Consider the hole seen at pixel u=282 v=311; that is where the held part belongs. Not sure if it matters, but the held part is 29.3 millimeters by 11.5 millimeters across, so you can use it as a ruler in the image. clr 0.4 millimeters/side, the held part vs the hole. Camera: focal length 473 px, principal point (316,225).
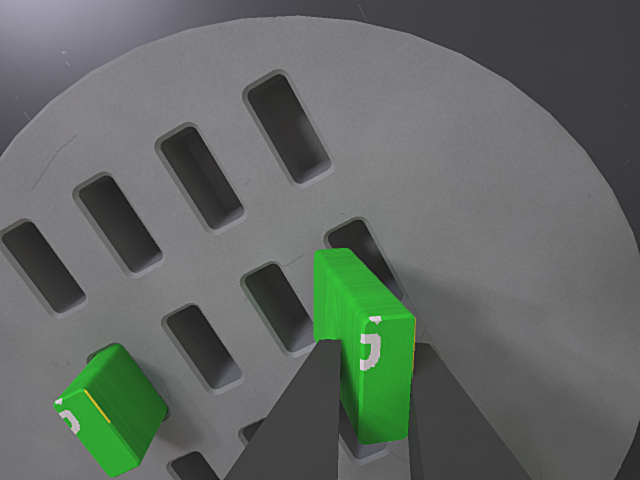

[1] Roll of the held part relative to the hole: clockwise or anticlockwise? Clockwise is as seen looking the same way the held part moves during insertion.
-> Clockwise
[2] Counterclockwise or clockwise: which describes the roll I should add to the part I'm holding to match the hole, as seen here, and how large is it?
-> Counterclockwise, 29°.
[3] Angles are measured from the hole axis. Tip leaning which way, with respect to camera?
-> Away from the camera.
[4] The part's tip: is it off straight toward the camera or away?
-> Away, by 3°.
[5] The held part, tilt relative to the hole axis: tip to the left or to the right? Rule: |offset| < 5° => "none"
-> Left
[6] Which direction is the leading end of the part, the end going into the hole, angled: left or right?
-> left
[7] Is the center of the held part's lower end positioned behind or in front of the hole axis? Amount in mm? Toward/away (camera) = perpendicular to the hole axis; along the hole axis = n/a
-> In front, 8.6 mm
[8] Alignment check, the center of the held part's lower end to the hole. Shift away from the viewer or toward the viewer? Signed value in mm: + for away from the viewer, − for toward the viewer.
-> 8.6
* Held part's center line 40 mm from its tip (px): (374,361)
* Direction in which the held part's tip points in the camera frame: [-0.20, -0.23, 0.95]
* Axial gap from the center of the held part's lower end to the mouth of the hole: 3.1 mm
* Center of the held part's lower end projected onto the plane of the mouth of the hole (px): (331,290)
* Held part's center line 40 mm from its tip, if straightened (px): (333,368)
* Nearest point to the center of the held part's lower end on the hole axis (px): (281,315)
